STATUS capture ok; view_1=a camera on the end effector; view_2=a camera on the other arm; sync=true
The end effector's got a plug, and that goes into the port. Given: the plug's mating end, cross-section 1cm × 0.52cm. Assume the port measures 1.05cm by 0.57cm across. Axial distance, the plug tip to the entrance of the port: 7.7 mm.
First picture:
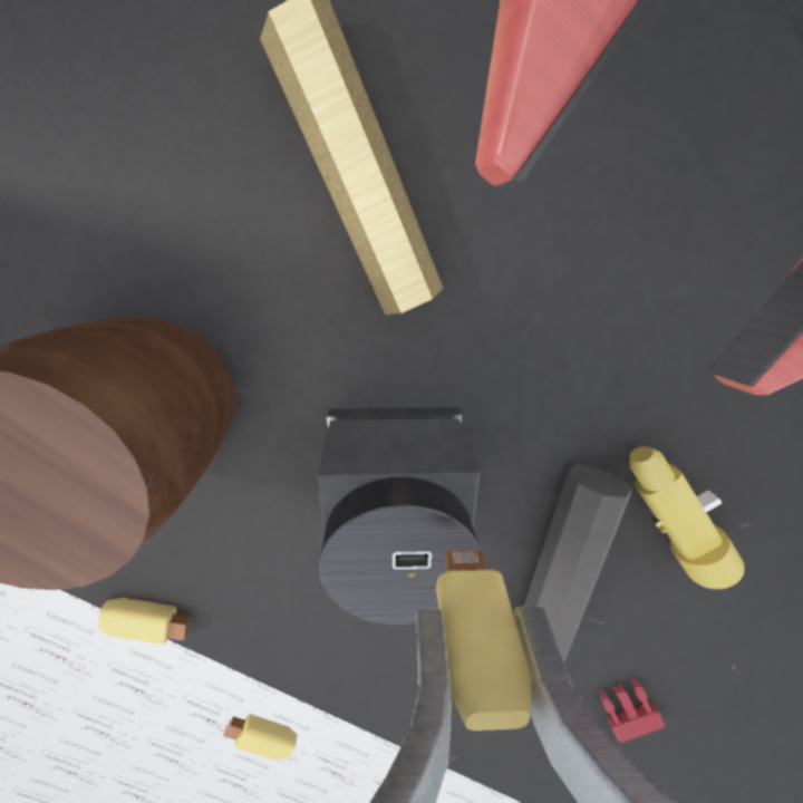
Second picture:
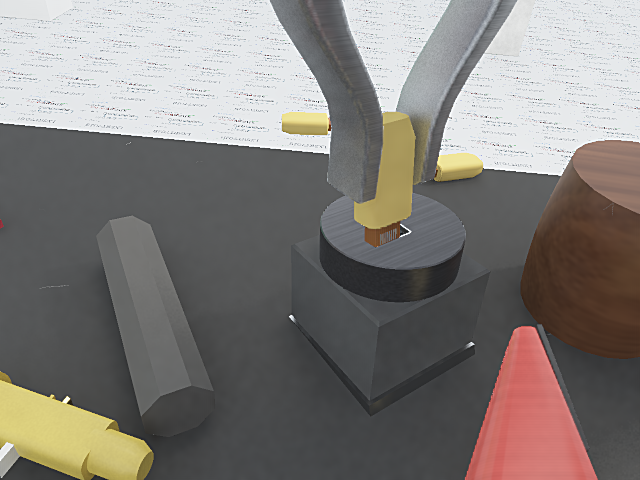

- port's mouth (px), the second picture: [393, 232]

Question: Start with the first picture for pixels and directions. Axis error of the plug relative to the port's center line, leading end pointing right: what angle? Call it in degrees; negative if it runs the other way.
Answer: +1

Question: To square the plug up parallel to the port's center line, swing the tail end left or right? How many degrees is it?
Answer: 1° right
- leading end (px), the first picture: [463, 556]

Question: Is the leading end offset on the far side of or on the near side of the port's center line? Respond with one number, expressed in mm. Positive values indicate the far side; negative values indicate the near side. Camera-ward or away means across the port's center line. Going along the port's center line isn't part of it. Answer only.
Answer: -6.9
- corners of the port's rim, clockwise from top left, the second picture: [376, 233], [399, 224], [410, 232], [386, 241]

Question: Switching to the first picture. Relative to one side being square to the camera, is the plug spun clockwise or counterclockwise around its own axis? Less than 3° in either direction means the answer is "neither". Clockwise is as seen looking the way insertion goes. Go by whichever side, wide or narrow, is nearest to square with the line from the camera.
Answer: clockwise
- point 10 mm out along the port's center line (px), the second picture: [396, 207]
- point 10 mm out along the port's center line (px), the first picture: [414, 588]
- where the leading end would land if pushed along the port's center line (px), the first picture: [458, 536]
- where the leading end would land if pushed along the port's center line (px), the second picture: [380, 259]

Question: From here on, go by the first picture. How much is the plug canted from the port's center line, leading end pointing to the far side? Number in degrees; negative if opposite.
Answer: -6

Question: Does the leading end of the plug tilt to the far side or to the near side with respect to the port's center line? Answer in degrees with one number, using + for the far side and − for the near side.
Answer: -6
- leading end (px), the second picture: [382, 239]
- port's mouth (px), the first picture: [411, 560]

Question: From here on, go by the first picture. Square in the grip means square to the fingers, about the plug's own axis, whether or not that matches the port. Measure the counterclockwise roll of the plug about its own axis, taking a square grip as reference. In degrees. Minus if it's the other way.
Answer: -3
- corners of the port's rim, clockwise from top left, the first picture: [394, 554], [429, 553], [428, 566], [394, 567]
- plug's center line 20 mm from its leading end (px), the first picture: [478, 628]

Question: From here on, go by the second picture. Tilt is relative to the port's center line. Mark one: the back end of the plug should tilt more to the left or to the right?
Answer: right

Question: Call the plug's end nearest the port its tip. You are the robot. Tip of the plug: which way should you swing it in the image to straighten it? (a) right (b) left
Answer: b
